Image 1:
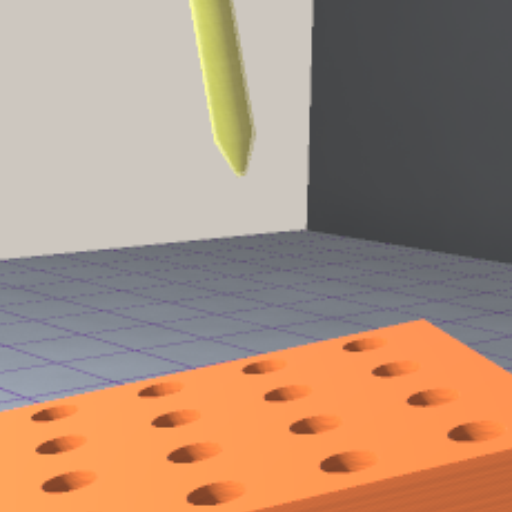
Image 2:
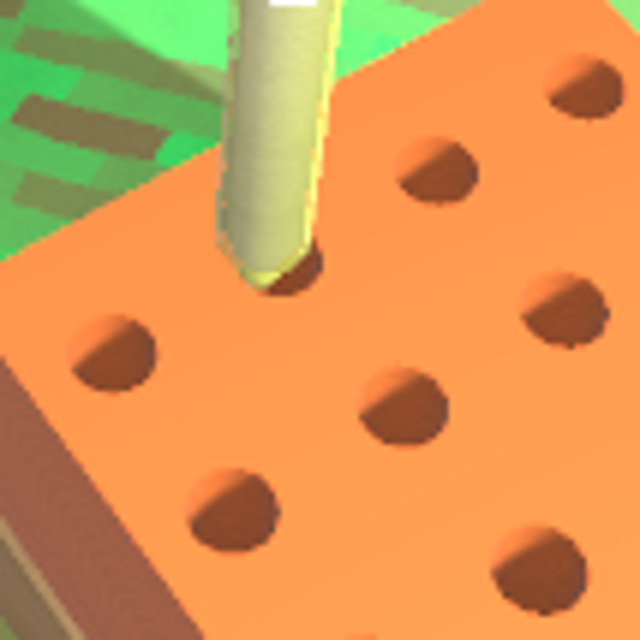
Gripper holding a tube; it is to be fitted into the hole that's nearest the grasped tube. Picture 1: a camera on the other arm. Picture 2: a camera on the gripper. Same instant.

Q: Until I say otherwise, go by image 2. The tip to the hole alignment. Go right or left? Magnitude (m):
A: 0.000 m

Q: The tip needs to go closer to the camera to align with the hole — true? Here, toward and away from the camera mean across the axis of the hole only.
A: yes

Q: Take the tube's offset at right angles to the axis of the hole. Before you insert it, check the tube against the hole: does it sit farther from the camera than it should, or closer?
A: Farther
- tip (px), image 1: (241, 175)
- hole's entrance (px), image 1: (264, 366)
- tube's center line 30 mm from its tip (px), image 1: (217, 33)
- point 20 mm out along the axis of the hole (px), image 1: (249, 278)
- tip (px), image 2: (257, 278)
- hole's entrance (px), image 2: (231, 510)
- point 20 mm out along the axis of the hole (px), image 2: (241, 419)
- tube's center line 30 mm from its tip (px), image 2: (277, 87)
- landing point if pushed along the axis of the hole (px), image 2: (234, 489)
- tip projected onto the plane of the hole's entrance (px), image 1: (274, 366)
